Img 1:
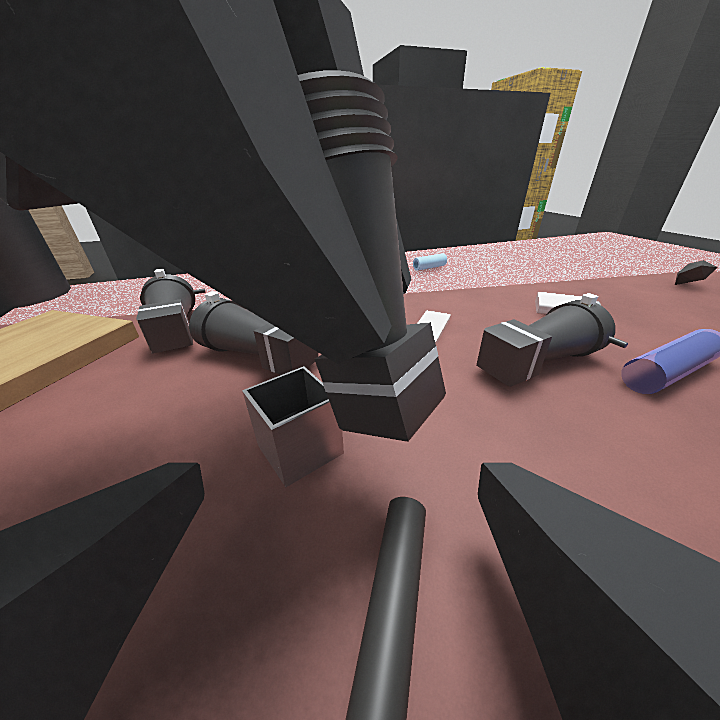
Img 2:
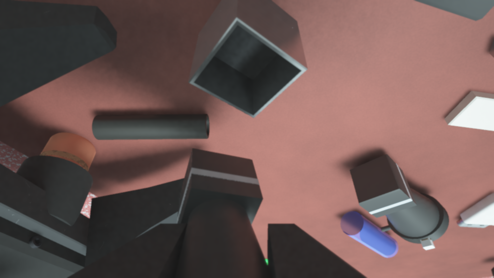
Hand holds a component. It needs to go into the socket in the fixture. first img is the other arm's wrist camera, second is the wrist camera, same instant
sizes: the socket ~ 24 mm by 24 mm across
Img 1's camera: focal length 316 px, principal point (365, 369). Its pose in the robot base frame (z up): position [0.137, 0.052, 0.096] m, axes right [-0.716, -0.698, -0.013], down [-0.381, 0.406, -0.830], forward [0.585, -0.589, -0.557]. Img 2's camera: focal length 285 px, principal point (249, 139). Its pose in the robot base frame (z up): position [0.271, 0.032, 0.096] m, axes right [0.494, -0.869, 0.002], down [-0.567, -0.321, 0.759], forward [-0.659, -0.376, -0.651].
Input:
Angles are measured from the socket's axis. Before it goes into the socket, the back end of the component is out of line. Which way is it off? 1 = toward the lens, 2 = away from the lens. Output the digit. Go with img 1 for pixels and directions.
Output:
2
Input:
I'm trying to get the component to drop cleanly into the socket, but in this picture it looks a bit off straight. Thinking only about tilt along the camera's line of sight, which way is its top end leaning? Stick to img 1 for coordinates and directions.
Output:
Away from the camera
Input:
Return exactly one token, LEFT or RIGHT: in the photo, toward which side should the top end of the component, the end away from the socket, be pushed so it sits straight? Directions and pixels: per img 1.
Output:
RIGHT
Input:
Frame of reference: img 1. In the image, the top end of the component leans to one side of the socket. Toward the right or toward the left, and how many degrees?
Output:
Toward the left, 13°
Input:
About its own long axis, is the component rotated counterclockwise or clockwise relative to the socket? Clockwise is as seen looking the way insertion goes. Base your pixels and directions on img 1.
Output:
Counterclockwise
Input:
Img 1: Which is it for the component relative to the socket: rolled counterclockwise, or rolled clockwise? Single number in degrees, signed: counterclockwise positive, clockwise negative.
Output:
17
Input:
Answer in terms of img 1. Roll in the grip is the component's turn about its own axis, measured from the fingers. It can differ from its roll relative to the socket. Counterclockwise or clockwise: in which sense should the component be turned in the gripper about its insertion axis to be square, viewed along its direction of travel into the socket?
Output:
Counterclockwise
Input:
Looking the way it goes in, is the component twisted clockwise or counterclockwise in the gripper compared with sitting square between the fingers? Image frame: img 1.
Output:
It's twisted clockwise in the gripper.
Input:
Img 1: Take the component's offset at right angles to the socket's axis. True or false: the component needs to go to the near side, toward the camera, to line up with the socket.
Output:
False
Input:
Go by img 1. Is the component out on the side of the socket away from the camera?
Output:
No
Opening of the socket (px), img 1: (289, 393)
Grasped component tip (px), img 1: (393, 414)
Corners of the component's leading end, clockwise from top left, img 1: (342, 430), (383, 393), (444, 397), (408, 441)
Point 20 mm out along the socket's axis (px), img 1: (281, 346)
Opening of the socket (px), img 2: (246, 76)
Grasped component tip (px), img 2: (215, 176)
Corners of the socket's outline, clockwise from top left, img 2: (237, 24), (301, 70), (253, 115), (193, 82)
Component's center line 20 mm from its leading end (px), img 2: (217, 213)
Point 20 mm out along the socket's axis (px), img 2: (246, 123)
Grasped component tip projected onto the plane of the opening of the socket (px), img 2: (216, 157)
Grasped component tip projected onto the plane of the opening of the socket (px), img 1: (392, 437)
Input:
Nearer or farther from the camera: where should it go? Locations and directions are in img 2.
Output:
nearer
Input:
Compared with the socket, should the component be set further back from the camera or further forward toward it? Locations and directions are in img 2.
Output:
Further forward
